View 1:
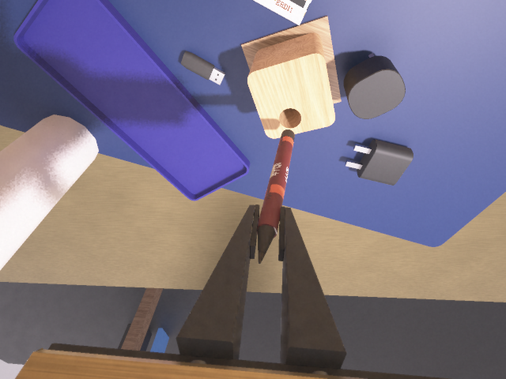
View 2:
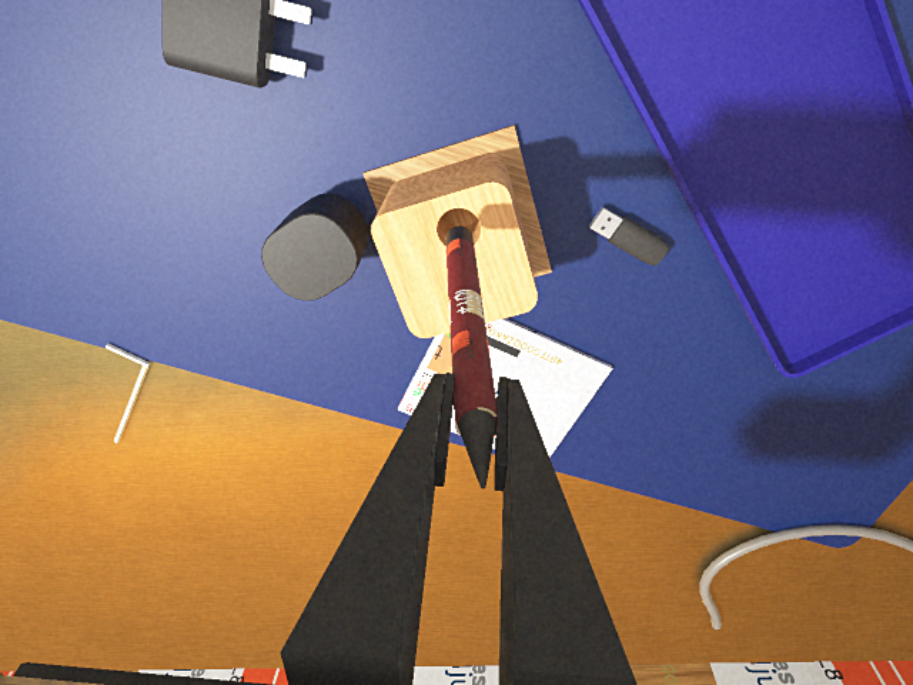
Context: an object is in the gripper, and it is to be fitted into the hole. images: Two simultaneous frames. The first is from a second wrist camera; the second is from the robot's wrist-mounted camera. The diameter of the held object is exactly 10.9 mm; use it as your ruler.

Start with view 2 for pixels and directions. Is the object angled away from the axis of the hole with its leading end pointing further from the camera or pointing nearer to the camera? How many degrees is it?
4° nearer
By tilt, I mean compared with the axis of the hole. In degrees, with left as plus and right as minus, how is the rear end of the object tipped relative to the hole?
-5°
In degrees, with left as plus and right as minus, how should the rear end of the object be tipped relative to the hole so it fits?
+5°
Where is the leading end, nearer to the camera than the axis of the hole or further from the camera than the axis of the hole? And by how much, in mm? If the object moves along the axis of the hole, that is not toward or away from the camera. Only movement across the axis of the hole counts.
3.7 mm nearer
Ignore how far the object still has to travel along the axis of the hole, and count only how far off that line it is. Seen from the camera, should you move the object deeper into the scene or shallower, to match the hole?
Deeper
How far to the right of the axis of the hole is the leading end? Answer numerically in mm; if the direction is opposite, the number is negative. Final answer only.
0.5
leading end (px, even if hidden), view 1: (288, 135)
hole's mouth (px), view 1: (290, 118)
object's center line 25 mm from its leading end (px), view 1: (284, 150)
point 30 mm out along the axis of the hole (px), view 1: (289, 137)
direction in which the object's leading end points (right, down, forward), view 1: [0.17, -0.60, 0.78]
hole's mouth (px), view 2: (458, 229)
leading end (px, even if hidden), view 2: (459, 237)
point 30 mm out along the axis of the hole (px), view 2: (455, 255)
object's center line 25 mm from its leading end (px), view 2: (462, 266)
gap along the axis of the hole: 20.6 mm
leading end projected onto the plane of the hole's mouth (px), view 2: (461, 221)
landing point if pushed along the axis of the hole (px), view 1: (288, 122)
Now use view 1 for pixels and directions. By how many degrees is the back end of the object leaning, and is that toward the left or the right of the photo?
4°, toward the left.
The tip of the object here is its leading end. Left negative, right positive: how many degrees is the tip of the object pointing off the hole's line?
4°
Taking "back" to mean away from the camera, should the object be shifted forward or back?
forward
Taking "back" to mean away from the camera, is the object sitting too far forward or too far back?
too far back
